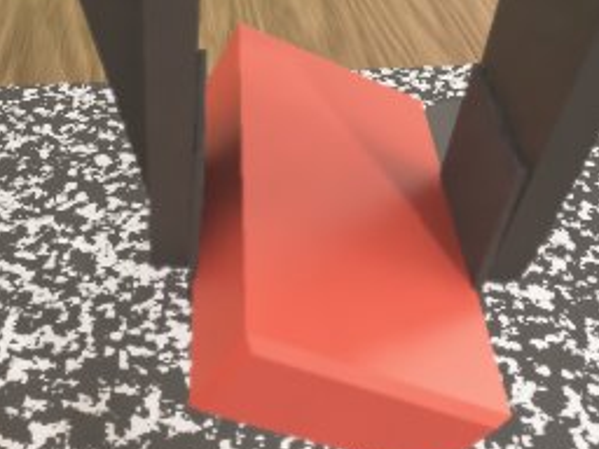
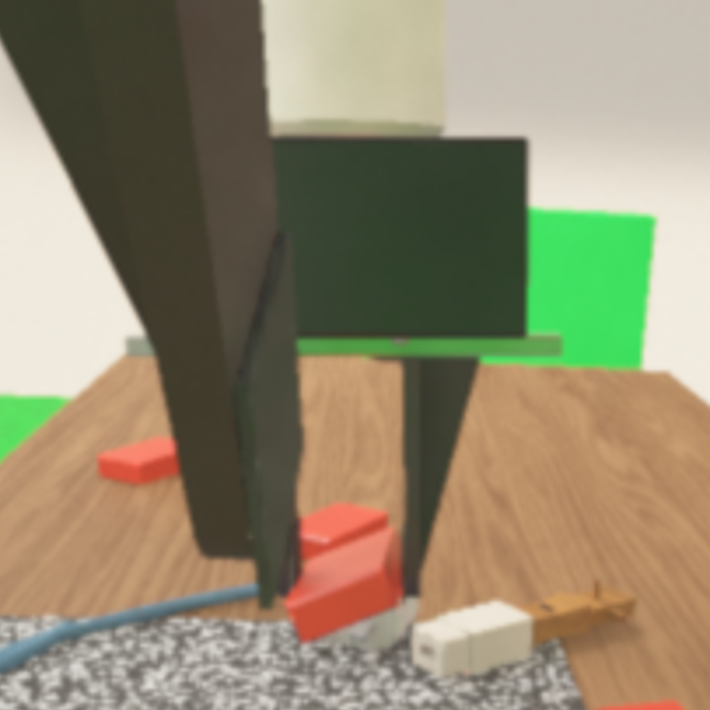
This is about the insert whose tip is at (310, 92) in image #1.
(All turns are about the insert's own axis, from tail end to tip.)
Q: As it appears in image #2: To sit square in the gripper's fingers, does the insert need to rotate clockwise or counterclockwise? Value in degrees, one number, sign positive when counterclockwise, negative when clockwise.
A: -22.1

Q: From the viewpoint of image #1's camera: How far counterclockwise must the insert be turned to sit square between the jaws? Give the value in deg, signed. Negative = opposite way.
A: 22.1

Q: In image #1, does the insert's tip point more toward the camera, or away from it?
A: Away

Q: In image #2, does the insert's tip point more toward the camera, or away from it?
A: Toward

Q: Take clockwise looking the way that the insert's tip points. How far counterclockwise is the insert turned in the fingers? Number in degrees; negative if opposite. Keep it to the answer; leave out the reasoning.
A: -22.1
